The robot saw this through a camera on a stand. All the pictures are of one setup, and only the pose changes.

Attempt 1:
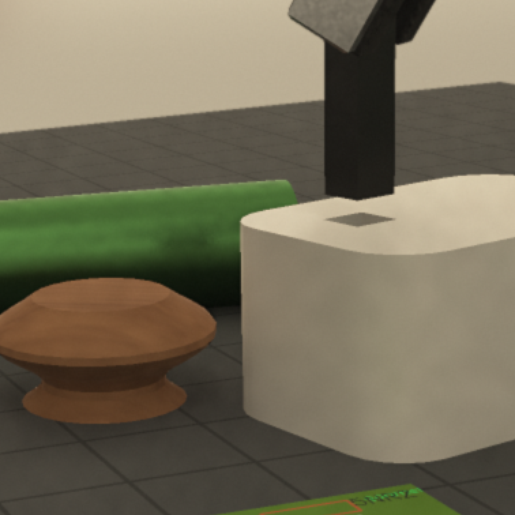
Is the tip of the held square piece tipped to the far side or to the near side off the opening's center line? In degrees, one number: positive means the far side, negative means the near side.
0
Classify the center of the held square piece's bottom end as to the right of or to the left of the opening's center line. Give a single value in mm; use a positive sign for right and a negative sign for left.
0.0
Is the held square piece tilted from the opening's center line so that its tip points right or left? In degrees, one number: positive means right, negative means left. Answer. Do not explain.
0
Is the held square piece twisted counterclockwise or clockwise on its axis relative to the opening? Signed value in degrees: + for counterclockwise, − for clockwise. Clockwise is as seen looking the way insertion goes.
0
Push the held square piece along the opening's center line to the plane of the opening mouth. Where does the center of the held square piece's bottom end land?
(359, 219)

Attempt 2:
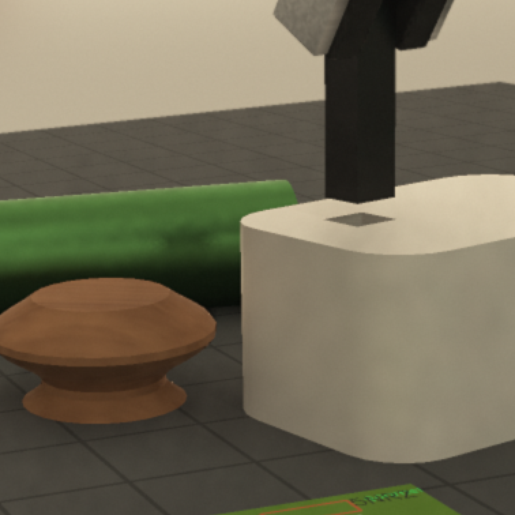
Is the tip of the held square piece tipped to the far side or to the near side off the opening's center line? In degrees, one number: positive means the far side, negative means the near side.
0
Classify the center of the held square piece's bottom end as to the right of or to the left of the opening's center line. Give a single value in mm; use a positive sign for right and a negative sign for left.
0.0
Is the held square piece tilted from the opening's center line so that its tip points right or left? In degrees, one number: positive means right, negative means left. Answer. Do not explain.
0
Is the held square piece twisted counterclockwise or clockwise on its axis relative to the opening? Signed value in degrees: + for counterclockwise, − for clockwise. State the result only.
0
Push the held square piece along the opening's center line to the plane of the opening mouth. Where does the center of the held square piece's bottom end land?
(359, 219)

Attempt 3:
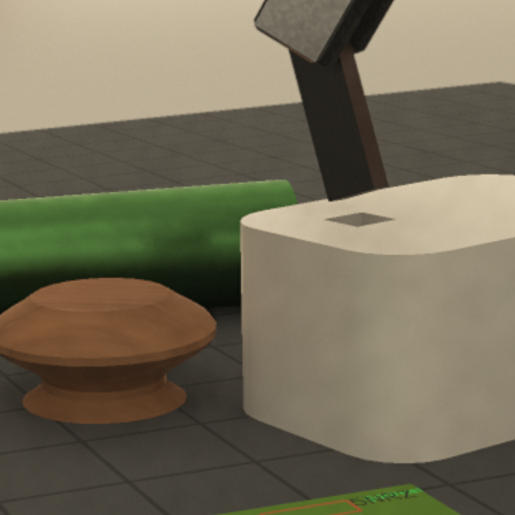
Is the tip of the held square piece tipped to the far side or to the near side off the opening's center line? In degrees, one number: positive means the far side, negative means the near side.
-13
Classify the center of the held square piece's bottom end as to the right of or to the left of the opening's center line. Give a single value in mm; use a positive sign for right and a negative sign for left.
-0.2
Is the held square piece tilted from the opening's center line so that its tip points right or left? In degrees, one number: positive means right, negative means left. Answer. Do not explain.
14
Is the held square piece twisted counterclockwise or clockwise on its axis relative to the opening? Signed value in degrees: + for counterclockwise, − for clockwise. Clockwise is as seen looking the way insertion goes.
32
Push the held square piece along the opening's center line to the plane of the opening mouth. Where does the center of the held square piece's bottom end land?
(358, 219)
